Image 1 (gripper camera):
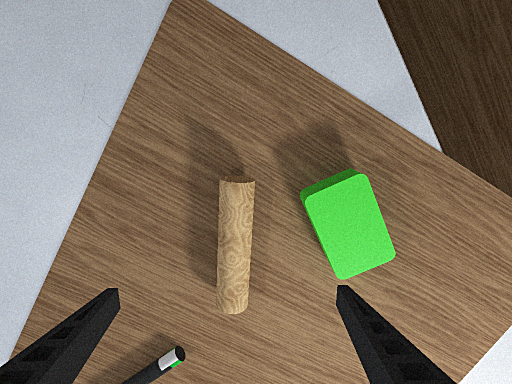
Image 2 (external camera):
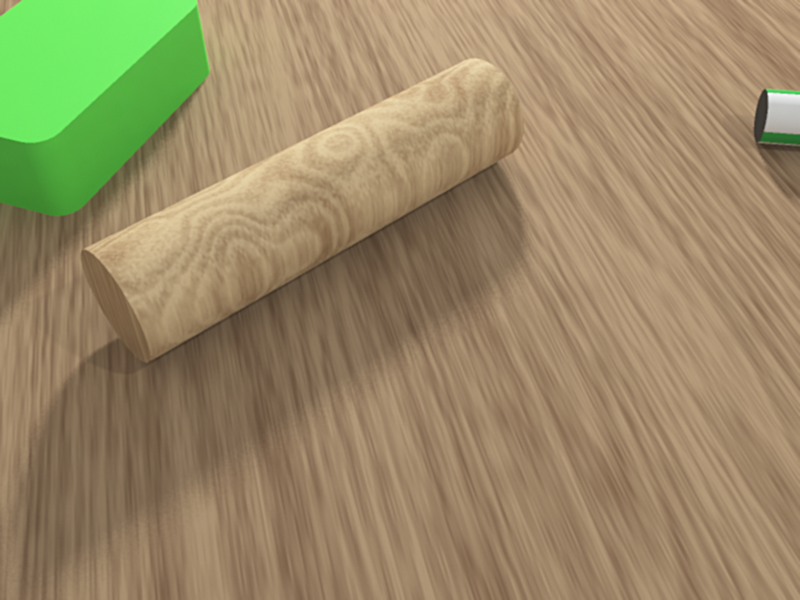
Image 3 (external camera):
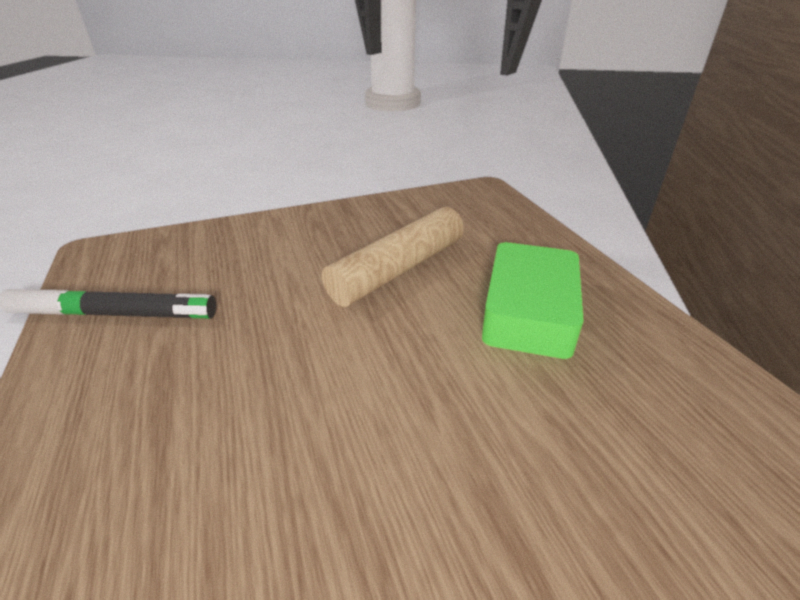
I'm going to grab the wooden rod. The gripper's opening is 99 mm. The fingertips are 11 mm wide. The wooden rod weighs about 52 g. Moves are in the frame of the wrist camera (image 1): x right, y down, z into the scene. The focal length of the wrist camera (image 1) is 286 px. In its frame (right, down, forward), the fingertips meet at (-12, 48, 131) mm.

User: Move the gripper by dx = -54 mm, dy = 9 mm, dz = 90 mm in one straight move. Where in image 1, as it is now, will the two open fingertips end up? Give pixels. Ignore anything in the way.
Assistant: (104, 266) and (233, 265)

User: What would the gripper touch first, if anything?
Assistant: Nothing
